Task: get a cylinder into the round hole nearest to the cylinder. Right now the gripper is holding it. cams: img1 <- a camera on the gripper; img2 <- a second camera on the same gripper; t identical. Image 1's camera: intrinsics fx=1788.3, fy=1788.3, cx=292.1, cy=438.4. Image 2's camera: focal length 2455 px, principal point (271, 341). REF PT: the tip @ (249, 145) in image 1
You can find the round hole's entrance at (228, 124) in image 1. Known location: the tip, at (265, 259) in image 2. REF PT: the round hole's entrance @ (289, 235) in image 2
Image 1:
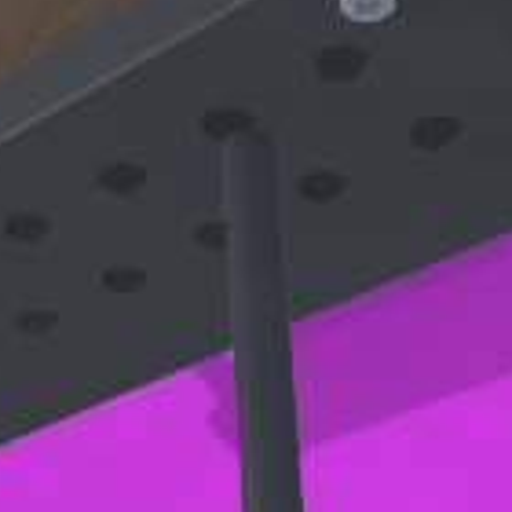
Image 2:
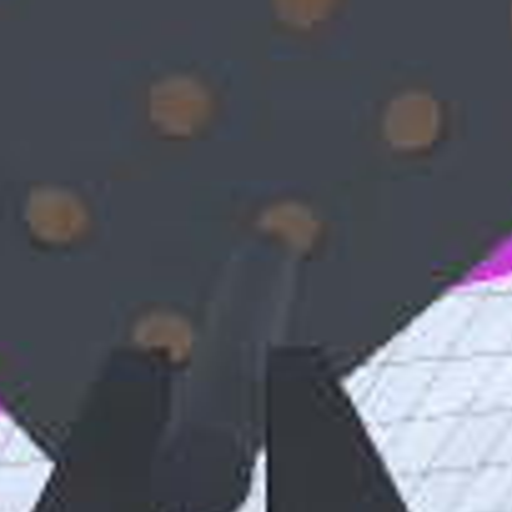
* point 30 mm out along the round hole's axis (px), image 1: (222, 441)
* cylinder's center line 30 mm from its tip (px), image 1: (269, 465)
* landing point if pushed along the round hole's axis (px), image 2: (264, 254)
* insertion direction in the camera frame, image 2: [-0.02, -0.15, 0.99]
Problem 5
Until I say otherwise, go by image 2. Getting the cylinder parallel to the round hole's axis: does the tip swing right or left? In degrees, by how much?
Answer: left, 4°
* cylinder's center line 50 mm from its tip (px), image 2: (227, 388)
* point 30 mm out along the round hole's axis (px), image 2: (303, 285)
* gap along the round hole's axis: 0.32 cm
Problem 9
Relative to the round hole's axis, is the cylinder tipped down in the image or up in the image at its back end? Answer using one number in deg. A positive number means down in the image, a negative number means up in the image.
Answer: 1
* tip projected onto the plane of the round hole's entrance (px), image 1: (250, 114)
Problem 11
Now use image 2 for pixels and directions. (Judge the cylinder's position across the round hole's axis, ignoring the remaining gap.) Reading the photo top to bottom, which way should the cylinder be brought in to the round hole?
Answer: Toward the top
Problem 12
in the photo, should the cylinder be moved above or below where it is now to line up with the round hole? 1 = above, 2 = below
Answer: 1
